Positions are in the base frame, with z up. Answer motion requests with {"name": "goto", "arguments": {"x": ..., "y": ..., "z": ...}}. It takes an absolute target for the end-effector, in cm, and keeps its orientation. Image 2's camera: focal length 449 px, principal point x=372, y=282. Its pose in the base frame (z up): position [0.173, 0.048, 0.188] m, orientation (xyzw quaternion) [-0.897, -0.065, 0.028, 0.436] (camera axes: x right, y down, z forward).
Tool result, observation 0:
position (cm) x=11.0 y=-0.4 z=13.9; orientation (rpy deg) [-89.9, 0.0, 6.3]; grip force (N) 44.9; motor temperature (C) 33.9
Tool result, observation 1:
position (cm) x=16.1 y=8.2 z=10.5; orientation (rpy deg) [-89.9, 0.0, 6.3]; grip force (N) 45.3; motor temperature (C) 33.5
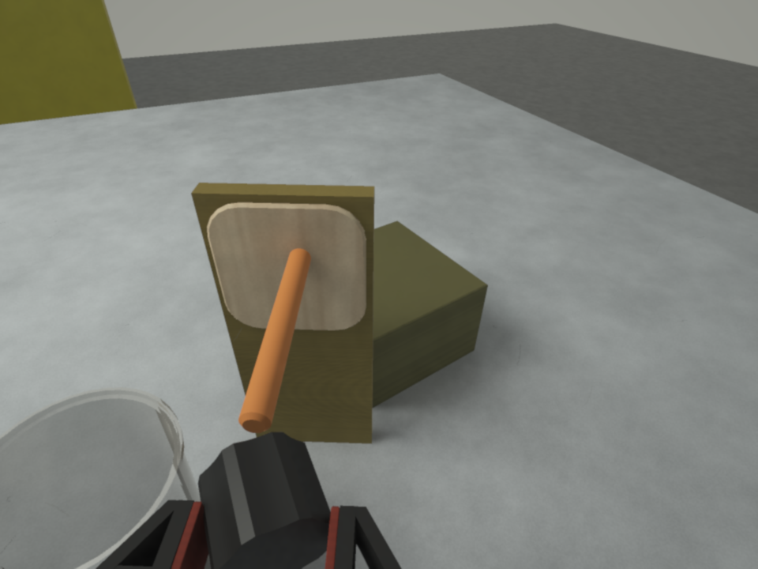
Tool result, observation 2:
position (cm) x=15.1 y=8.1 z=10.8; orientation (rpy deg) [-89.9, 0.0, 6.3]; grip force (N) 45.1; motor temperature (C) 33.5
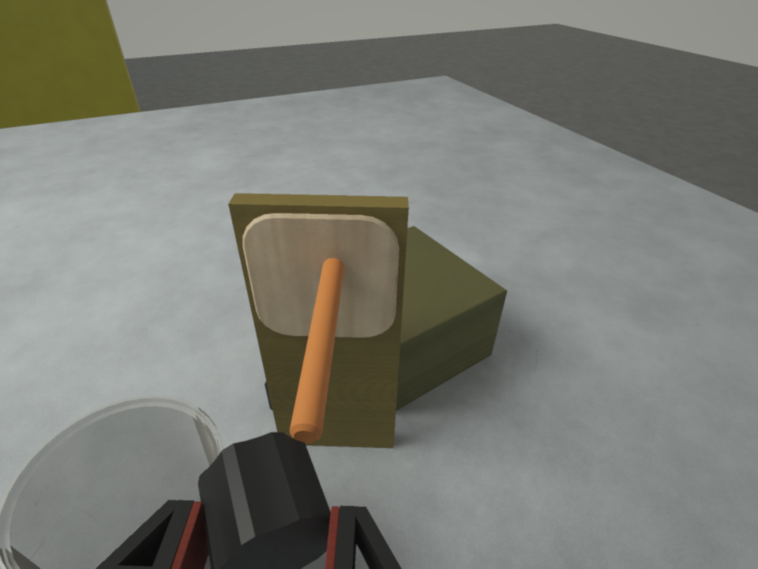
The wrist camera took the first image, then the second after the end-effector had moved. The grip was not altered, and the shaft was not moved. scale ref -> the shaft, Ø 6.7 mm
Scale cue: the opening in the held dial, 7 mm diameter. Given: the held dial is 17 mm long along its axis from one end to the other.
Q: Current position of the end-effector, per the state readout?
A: x=15.1 y=8.1 z=10.8
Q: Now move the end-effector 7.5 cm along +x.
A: {"name": "goto", "arguments": {"x": 22.6, "y": 8.1, "z": 10.8}}
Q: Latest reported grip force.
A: 45.1 N
